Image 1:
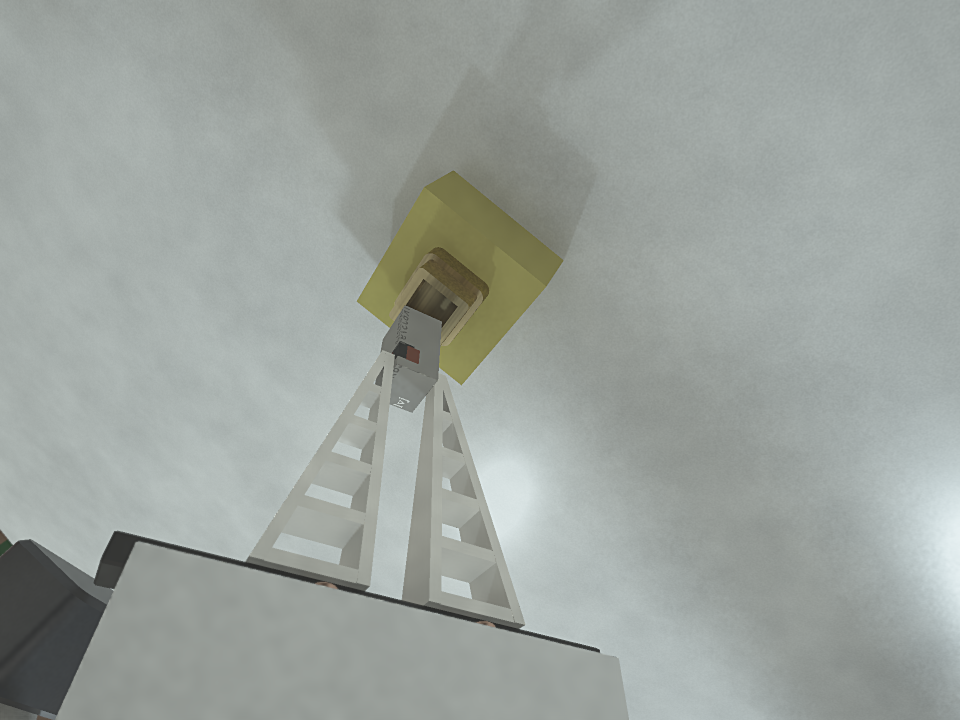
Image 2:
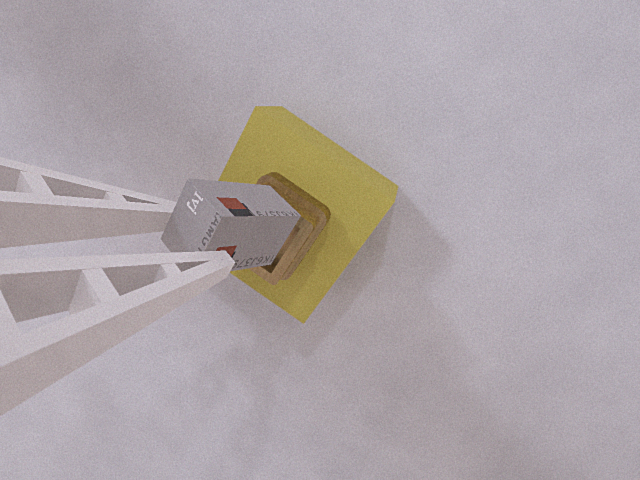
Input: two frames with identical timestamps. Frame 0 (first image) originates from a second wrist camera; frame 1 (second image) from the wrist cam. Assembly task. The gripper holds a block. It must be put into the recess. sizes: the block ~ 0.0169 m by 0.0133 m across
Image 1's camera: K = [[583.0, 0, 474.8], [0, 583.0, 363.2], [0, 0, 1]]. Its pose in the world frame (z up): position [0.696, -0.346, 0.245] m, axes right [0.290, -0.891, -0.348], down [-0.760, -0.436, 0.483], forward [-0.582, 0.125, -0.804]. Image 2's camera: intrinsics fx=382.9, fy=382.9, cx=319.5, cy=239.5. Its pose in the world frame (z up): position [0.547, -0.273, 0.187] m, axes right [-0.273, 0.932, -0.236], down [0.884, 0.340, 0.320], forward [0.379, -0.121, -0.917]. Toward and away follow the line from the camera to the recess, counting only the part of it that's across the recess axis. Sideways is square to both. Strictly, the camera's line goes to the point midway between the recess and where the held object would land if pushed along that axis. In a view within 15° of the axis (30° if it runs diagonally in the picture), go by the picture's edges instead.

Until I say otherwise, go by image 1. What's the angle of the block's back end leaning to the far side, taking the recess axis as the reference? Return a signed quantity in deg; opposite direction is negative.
-3

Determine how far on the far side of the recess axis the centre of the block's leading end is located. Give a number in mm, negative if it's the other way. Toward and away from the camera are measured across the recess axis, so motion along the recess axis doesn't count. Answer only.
6.6

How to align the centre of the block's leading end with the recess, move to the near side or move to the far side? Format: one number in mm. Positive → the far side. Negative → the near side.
-6.6

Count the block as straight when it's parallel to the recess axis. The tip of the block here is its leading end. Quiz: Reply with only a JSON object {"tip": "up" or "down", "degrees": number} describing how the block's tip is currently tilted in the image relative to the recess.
{"tip": "up", "degrees": 24}

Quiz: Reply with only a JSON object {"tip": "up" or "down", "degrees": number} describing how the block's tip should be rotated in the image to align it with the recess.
{"tip": "down", "degrees": 24}

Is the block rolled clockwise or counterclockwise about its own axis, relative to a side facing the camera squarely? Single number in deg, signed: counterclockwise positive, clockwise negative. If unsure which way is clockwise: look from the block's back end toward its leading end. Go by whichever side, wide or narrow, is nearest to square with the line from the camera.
-21

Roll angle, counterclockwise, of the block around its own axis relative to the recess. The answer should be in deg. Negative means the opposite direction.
1
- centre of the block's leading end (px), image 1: [411, 330]
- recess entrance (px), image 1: [427, 311]
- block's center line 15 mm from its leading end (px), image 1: [408, 362]
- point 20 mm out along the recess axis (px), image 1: [400, 338]
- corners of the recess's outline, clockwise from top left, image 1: [423, 278], [457, 306], [431, 341], [398, 315]
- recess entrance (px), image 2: [265, 238]
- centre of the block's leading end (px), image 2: [270, 225]
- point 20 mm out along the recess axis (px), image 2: [235, 263]
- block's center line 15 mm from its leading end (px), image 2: [229, 226]
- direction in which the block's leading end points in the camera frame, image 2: [0.55, -0.06, 0.83]
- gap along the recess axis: 4.7 mm
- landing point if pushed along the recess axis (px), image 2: [276, 220]
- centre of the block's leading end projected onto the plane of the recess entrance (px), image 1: [417, 324]
